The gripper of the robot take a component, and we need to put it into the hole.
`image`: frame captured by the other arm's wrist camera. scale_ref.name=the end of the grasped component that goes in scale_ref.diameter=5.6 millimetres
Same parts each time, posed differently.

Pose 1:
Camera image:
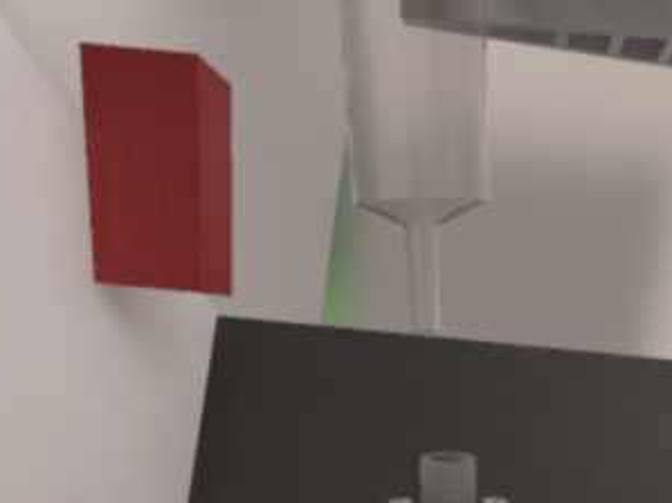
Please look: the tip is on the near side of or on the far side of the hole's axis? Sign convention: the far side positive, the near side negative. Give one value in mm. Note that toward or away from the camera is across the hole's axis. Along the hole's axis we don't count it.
-4.4
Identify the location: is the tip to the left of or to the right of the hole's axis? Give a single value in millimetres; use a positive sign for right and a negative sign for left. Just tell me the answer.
-3.3
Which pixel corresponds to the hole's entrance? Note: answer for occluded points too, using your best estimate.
(448, 458)

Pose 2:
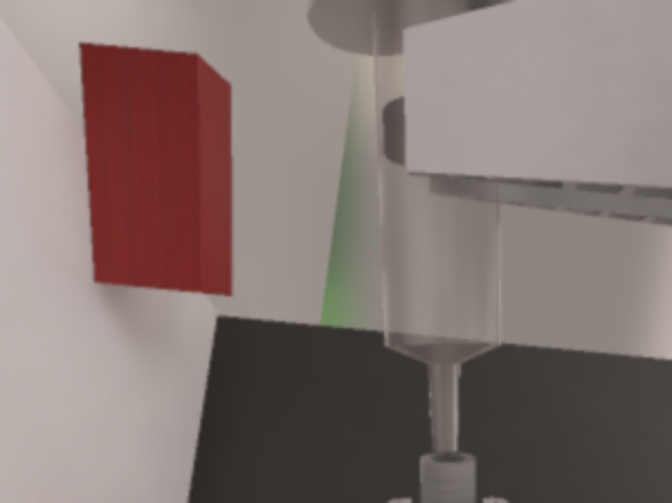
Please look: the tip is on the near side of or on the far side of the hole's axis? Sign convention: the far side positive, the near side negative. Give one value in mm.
4.0
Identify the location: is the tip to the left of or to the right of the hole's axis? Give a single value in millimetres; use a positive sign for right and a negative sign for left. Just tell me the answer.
-0.5
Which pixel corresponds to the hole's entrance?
(448, 458)

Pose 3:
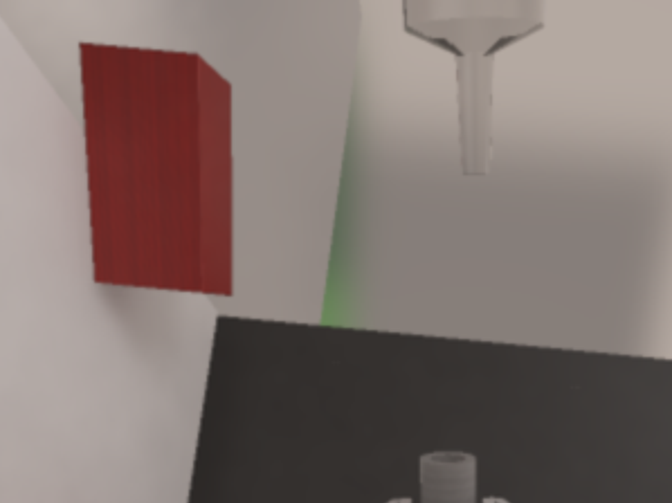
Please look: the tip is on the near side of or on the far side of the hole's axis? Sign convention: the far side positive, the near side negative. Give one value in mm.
1.6
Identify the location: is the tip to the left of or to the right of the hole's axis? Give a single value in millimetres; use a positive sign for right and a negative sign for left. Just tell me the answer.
4.5
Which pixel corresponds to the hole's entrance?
(448, 458)

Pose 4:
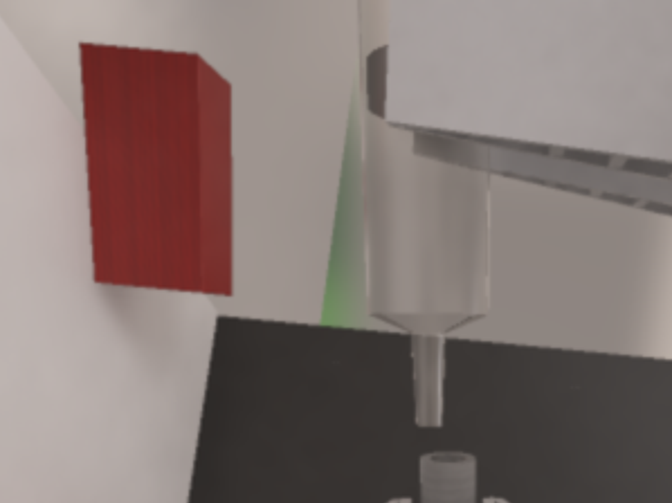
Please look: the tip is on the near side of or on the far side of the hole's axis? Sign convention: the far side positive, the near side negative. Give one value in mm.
1.5
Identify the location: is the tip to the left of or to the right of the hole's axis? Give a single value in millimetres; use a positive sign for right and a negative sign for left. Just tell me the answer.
-3.3
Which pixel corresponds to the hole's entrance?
(448, 458)

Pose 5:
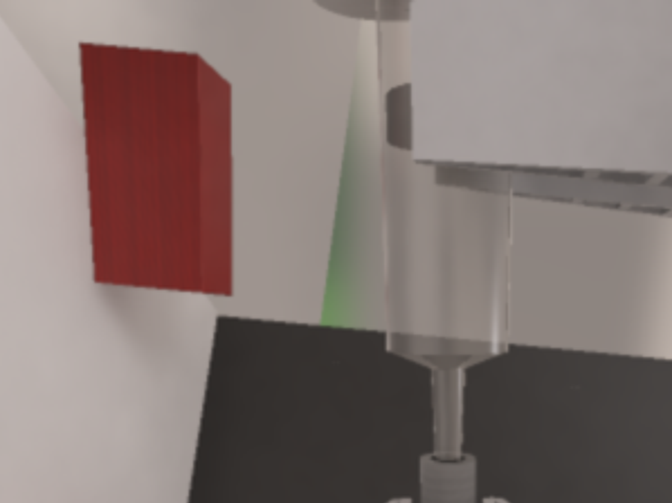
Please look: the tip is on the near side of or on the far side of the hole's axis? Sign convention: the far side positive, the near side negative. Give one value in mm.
0.0
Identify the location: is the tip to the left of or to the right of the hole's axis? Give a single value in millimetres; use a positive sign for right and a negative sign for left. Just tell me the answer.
0.0
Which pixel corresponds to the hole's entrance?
(448, 458)

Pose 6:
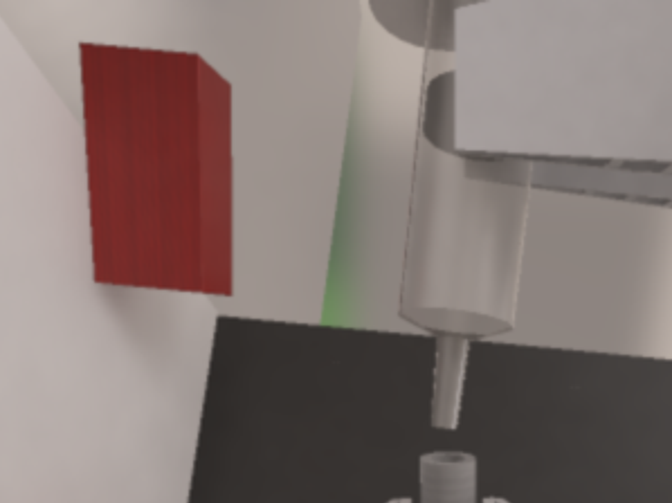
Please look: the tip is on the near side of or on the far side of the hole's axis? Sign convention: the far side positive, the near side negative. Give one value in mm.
2.3
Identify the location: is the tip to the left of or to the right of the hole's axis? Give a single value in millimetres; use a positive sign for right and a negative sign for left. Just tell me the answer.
-0.8
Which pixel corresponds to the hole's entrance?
(448, 458)

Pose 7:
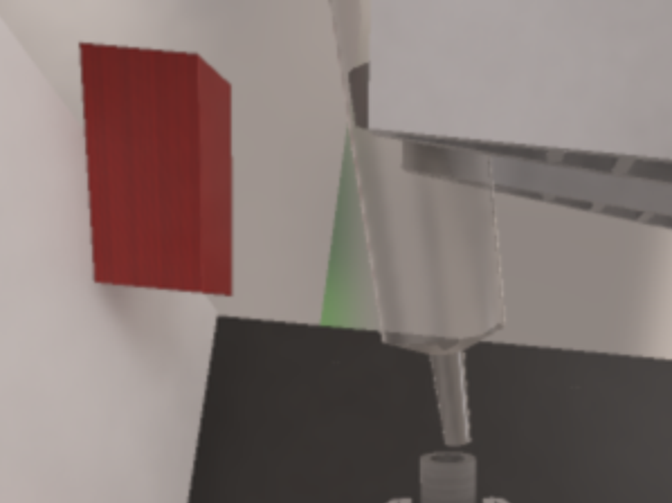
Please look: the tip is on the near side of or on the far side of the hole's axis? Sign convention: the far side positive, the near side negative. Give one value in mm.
-1.0
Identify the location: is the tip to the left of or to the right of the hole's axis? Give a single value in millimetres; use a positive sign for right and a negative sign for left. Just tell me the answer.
1.7
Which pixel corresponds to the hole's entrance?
(448, 458)

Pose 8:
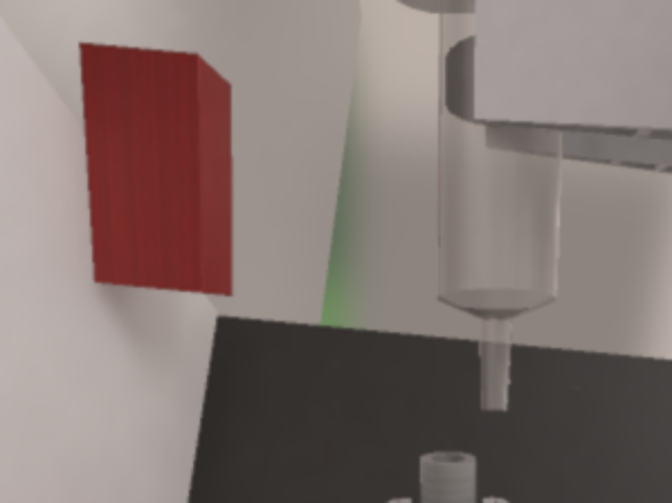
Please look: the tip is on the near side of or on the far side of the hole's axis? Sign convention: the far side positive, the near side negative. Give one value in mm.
1.2
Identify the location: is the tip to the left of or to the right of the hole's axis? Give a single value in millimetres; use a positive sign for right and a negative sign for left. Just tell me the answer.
8.0
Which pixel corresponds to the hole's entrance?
(448, 458)
